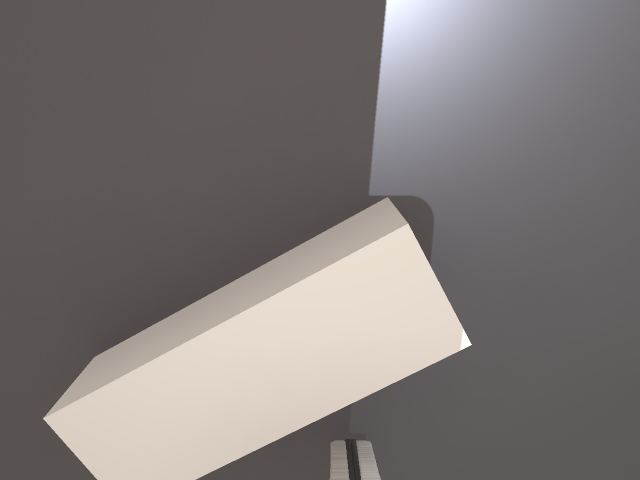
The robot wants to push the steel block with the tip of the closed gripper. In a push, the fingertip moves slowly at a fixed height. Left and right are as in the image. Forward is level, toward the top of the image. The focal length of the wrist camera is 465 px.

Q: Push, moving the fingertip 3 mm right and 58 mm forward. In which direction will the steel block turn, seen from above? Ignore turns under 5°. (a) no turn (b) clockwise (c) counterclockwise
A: c
